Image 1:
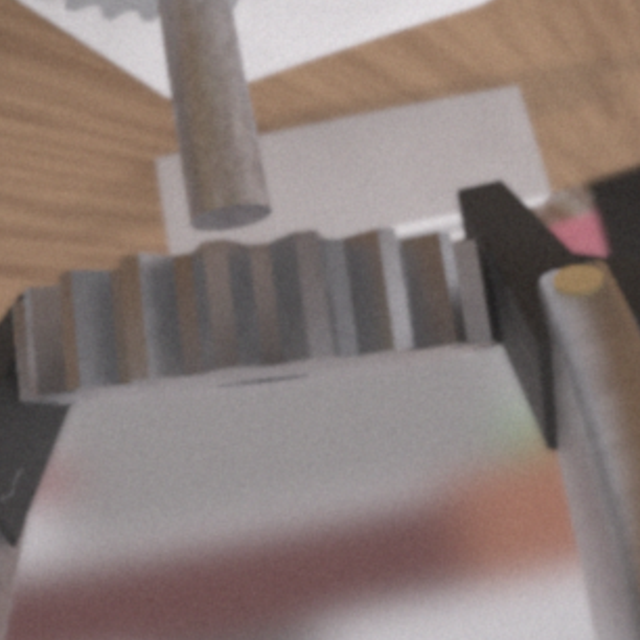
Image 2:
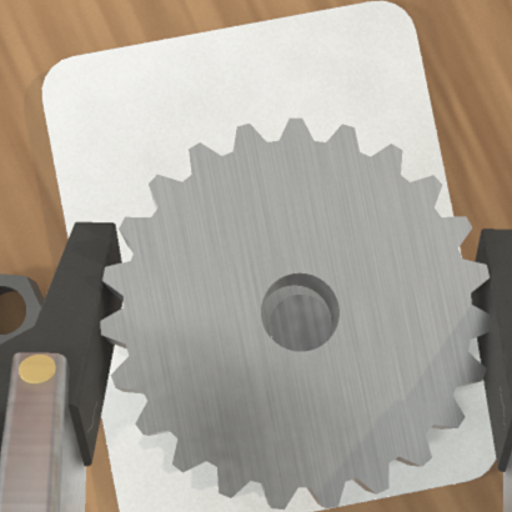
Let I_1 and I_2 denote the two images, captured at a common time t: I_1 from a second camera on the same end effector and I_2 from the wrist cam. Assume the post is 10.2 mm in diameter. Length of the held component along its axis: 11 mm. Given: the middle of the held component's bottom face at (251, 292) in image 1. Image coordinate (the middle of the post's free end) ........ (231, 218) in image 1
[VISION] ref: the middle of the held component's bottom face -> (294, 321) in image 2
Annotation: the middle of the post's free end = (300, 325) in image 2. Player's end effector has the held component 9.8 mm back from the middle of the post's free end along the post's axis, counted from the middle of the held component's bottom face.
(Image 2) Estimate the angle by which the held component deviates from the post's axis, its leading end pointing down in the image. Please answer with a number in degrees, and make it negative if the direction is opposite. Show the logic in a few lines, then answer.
Leading end at (294, 321)
10 mm back along its center line: (300, 312)
If it were straight, that would be at (294, 313)
The difference has a component of 0.4 px up in the image
At about 6.97 px/mm, that's 0.4 / 6.97 = 0.1 mm
Its tail end leans asin(0.1 / 10) = 1° that way, so its leading end points down in the image
Answer: 1
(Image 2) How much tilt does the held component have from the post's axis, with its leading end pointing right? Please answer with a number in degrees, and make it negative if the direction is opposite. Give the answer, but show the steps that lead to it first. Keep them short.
Leading end at (294, 321)
10 mm back along its center line: (300, 312)
If it were straight, that would be at (294, 313)
The difference has a component of 5.2 px right
At about 7.0 px/mm, that's 5.2 / 7.0 = 0.7 mm
Its tail end leans asin(0.7 / 10) = 4° that way, so its leading end points left
Answer: -4
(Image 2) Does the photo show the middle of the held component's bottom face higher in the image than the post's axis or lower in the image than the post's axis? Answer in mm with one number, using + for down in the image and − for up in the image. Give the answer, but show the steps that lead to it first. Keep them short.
Leading end at (294, 321), post at (300, 325)
Gap along the axis ≈ 9.8 mm
Pushed straight on, it lands at (295, 329)
Its miss has a component of 3.9 px down in the image
Scale that way ≈ 6.09 px/mm
Offset = 3.9 / 6.09 = 0.6 mm
Answer: 0.6
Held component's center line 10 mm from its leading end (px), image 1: (261, 376)
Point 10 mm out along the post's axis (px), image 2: (300, 317)
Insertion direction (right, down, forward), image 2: [-0.02, 0.04, 1.00]
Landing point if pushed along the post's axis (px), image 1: (236, 215)
